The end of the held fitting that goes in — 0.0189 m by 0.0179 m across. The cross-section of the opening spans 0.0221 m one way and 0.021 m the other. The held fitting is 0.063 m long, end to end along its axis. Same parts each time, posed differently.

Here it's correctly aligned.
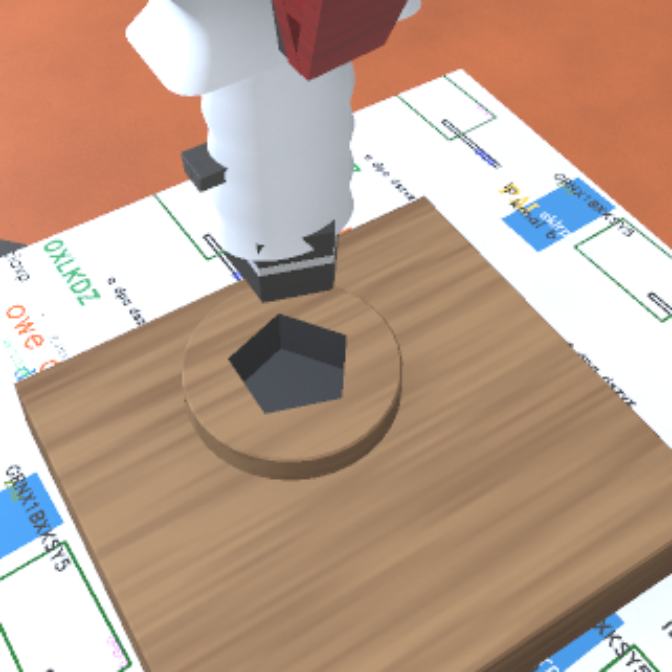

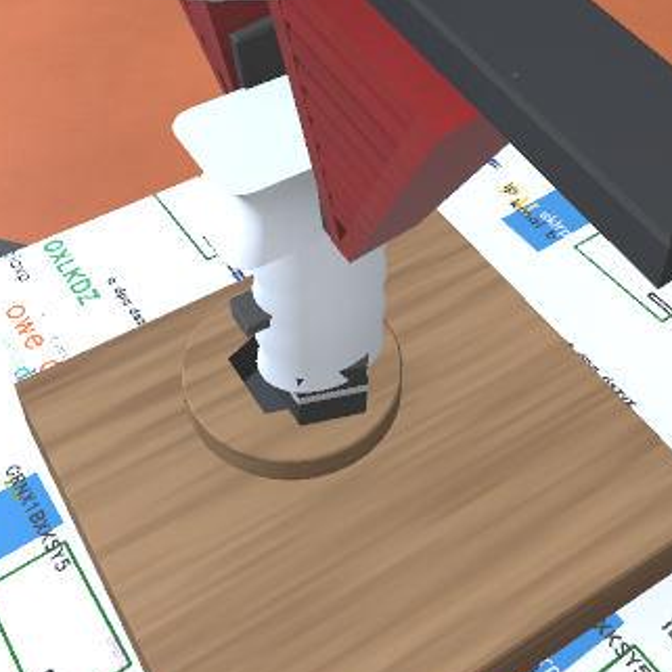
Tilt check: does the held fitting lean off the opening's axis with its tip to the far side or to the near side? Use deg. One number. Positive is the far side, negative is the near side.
0.0

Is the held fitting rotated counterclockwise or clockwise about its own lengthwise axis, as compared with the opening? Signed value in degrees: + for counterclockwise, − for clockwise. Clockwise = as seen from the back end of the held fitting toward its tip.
0.0

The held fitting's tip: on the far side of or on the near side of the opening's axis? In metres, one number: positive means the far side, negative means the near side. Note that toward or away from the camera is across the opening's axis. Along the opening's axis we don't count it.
-0.0048
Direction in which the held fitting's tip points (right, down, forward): [0.02, 0.75, 0.66]
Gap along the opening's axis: 0.0002 m
